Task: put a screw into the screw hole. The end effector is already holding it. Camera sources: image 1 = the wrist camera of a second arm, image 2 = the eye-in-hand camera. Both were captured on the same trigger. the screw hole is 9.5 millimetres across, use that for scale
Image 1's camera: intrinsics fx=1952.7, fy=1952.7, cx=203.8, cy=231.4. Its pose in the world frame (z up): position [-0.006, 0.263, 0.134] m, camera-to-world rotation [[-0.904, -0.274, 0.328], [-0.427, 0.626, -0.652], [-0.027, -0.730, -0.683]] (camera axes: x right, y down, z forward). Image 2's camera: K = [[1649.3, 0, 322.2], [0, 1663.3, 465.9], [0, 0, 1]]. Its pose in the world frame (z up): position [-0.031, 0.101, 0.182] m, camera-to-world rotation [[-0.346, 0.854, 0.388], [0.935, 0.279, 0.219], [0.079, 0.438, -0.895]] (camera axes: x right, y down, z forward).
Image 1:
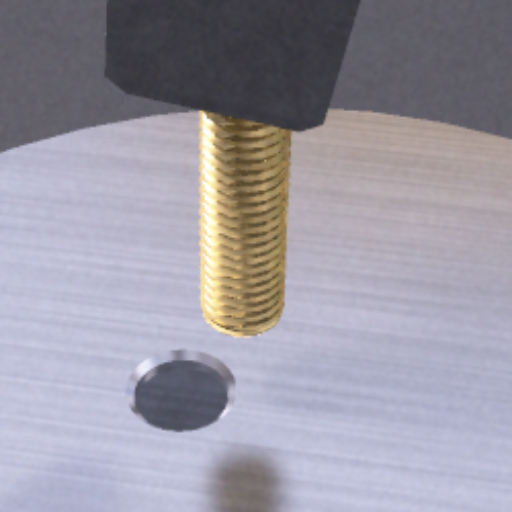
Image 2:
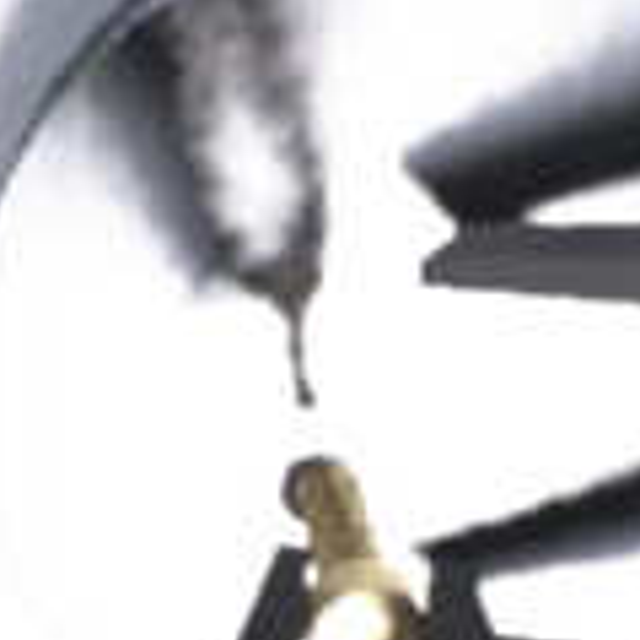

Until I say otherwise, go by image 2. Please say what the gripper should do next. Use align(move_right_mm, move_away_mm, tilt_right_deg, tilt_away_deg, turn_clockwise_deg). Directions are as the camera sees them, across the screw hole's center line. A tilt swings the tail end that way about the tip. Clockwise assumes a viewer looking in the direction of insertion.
align(-1.4, 6.1, -2, 1, 0)
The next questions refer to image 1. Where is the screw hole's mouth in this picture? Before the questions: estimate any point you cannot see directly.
(181, 389)
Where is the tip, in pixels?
(242, 308)
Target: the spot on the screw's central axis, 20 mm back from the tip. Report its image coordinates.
(245, 151)
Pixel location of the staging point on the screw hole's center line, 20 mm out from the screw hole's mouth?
(173, 242)
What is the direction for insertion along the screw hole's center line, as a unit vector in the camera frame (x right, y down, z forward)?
[0.03, 0.73, 0.68]
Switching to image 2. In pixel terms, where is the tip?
(328, 489)
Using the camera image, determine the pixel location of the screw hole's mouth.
(317, 489)
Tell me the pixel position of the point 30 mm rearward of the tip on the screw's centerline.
(359, 610)
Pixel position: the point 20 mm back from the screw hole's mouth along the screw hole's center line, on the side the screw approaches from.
(330, 565)
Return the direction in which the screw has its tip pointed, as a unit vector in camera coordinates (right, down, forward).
[-0.11, -0.41, 0.91]
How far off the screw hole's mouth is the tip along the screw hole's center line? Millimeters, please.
12.3 mm
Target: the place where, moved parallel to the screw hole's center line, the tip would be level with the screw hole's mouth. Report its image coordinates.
(320, 445)
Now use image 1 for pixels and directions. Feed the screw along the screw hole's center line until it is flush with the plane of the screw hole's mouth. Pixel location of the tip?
(243, 395)
